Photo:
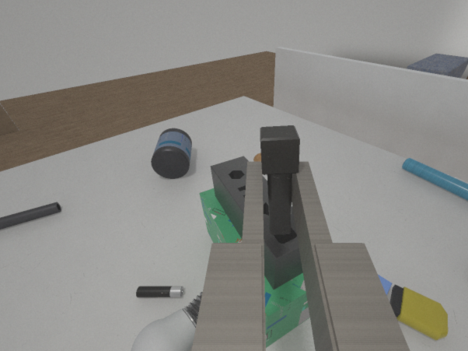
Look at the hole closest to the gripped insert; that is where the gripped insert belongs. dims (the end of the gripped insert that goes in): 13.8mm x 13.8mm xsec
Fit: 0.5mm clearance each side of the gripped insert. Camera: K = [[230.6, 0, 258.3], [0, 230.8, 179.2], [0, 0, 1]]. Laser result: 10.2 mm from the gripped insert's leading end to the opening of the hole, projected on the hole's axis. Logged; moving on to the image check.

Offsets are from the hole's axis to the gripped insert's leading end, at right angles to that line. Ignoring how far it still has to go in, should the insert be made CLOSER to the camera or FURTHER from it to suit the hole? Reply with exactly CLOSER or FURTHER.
FURTHER
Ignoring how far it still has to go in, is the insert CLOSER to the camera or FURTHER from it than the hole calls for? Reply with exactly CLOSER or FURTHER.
CLOSER
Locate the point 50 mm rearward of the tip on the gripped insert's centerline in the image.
(279, 160)
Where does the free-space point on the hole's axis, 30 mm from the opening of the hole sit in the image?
(287, 202)
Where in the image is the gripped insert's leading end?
(279, 227)
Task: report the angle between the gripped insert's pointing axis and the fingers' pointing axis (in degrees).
98°
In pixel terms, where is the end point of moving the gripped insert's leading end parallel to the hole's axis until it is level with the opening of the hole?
(278, 236)
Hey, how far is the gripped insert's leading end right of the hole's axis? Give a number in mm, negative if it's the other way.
-3.1
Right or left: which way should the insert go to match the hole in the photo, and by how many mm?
Right, 3.1 mm
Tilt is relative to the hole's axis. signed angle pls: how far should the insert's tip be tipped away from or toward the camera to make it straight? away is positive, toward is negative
+7°
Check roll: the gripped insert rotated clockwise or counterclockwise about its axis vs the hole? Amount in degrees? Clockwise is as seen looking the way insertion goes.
Clockwise, 30°
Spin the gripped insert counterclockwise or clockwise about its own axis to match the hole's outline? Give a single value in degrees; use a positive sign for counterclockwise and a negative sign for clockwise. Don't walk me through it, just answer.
30
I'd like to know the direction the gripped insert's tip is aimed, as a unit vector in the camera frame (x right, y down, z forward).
[0.06, 0.85, 0.52]
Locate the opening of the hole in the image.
(283, 232)
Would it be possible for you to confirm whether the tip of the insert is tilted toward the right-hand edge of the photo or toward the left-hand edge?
It is tilted toward the right-hand edge.
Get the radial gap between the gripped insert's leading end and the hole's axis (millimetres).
5.1 mm
